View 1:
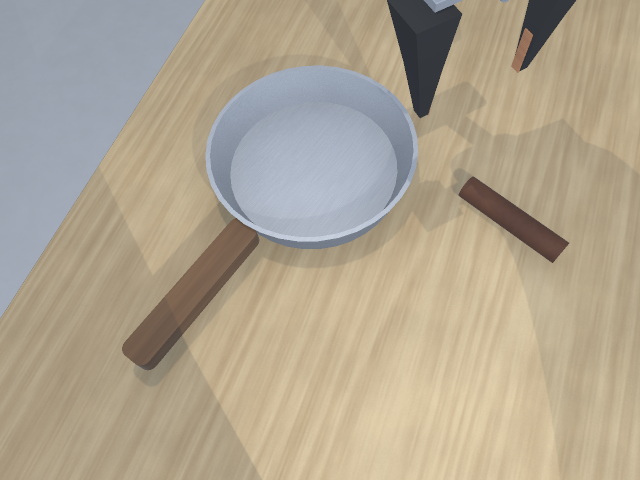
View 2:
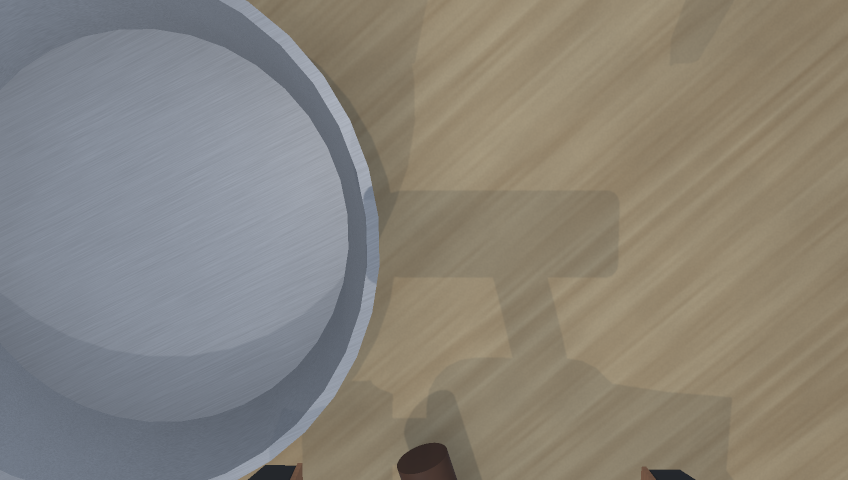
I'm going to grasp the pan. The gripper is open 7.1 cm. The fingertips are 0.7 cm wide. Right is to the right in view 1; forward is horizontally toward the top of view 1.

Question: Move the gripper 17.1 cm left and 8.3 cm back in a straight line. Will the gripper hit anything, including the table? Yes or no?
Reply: No
